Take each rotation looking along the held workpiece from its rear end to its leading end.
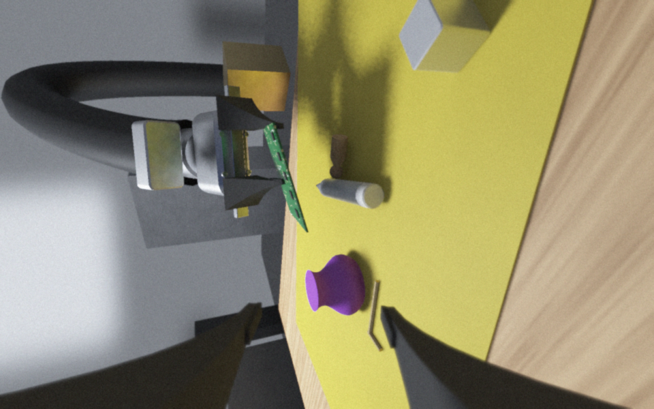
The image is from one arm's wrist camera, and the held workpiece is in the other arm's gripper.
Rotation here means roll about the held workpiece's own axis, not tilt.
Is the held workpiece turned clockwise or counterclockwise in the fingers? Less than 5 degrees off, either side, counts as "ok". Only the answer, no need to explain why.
Clockwise
